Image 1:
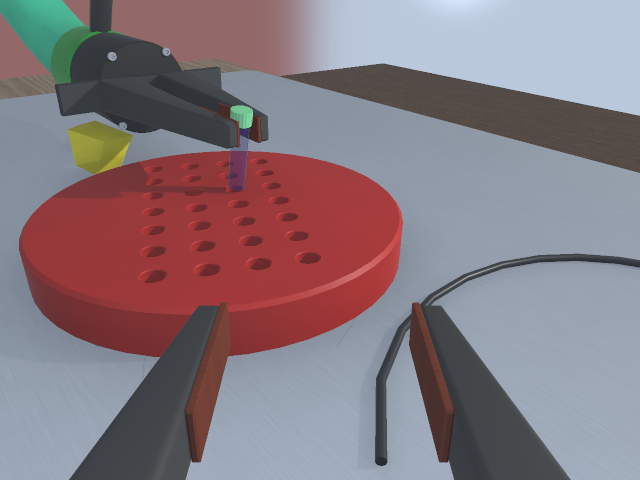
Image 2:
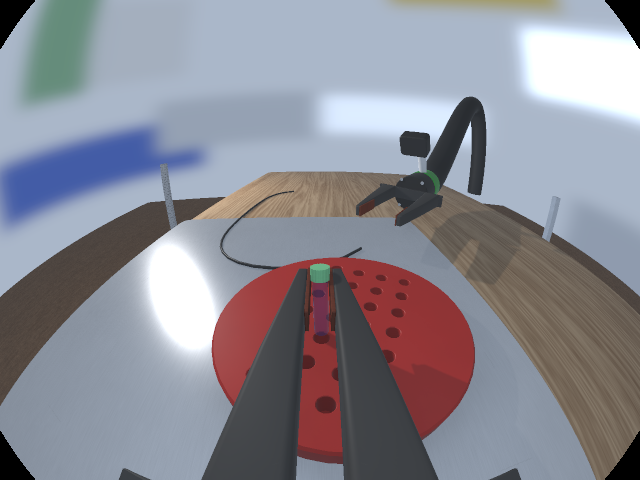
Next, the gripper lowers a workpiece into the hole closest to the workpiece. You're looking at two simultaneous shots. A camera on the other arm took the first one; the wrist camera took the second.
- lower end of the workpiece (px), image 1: [236, 187]
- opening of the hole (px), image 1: [233, 188]
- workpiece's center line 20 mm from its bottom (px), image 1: [238, 152]
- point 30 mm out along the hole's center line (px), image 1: [229, 132]
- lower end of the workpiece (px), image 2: [321, 332]
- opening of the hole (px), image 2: [321, 337]
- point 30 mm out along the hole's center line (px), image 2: [321, 299]
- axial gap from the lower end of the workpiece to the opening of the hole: 1.8 mm
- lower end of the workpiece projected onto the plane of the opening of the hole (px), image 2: [321, 334]
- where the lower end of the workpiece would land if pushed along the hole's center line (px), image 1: [236, 190]
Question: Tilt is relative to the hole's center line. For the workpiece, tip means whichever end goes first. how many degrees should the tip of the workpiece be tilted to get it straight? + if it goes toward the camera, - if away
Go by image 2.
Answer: -11°
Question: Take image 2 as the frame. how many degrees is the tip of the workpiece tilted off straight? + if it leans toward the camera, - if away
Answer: +11°
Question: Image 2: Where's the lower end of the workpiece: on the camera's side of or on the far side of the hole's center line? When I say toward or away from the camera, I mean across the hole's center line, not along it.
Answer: far side
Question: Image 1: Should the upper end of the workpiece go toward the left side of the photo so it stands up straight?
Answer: Yes
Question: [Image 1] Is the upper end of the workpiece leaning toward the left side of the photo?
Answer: No
